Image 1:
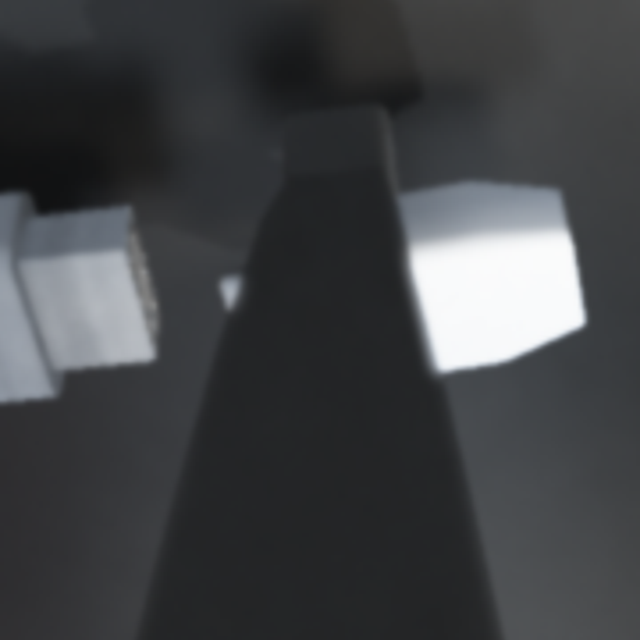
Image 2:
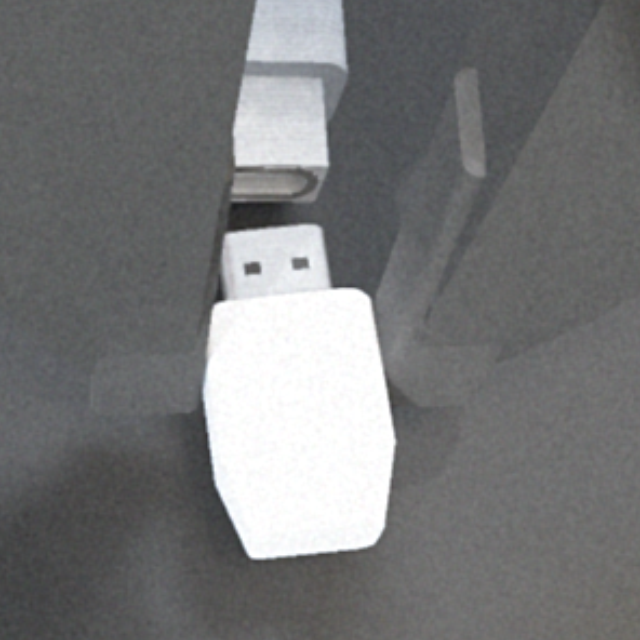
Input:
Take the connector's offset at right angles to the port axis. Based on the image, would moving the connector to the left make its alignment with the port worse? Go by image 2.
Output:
No
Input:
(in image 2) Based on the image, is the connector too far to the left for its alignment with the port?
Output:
No
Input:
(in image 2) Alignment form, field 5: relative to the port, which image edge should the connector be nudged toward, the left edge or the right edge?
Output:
Left edge
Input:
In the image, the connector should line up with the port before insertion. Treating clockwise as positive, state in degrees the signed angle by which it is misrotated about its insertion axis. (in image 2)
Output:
-5°
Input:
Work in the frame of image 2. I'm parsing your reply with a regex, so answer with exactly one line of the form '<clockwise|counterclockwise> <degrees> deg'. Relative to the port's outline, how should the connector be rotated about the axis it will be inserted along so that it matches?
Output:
clockwise 5 deg
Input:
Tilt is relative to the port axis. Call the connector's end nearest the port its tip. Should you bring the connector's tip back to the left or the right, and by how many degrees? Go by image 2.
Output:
The right, 5°
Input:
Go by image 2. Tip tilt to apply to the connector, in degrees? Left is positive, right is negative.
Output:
-5°
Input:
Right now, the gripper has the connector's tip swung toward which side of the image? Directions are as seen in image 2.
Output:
Left
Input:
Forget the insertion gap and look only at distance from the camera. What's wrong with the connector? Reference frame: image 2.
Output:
Too close to the camera.
